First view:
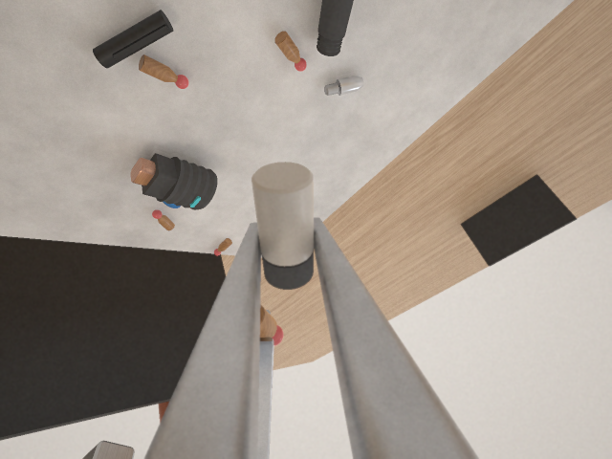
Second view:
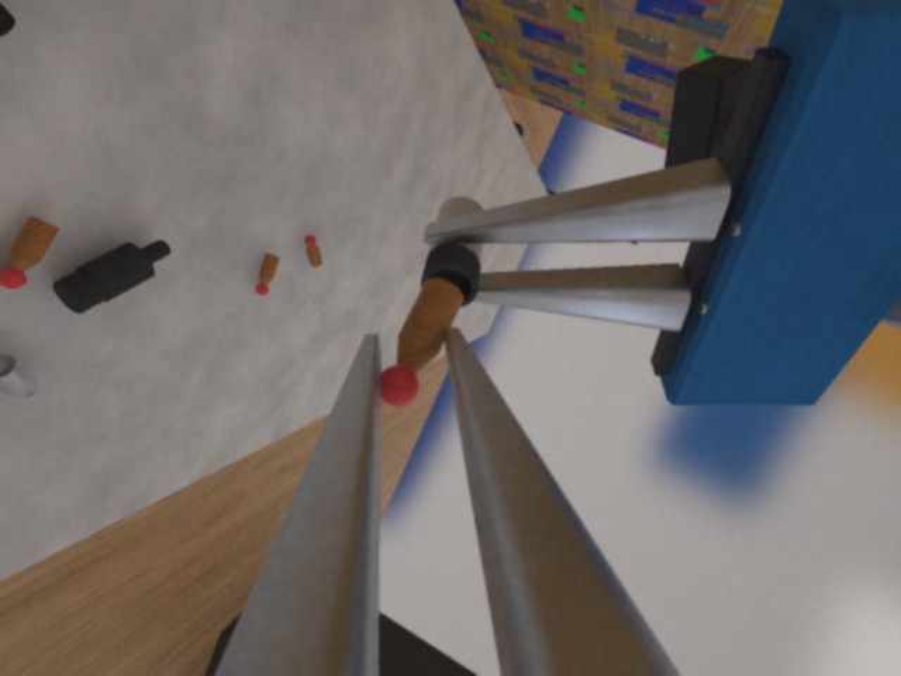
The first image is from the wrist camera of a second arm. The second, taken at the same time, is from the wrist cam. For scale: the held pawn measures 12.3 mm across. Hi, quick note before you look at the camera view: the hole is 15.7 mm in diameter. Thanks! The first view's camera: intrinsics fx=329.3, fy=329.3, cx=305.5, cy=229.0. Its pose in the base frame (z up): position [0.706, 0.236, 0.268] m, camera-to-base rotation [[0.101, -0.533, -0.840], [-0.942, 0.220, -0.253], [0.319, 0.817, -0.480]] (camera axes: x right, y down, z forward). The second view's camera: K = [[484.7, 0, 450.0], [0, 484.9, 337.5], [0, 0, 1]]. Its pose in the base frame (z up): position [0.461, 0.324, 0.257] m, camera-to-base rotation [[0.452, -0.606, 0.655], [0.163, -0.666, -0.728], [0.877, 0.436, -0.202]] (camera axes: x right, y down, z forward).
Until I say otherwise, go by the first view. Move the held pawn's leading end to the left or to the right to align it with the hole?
right
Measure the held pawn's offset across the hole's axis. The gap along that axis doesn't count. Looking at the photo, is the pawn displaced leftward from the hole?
Yes
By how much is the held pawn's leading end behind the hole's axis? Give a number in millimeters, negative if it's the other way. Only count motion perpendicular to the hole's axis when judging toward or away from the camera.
-1.2
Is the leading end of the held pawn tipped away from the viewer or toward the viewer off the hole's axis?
toward
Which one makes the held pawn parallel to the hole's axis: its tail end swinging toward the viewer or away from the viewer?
toward
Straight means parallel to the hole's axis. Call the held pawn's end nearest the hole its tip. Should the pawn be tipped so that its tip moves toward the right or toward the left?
Its tip should move toward the right.
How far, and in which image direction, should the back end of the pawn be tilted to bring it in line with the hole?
15° to the left
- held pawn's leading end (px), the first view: (251, 315)
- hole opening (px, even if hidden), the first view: (288, 270)
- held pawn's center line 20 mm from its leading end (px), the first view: (265, 328)
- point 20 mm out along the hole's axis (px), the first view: (291, 302)
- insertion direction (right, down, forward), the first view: [-0.02, -0.78, -0.62]
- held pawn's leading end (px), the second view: (444, 290)
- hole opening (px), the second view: (449, 287)
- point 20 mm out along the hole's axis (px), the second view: (441, 327)
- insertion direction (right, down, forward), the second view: [0.12, -0.72, 0.68]
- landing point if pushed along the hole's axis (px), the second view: (453, 244)
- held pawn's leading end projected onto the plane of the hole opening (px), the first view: (244, 279)
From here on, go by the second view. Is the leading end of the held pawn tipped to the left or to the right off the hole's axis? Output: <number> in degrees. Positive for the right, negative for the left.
13
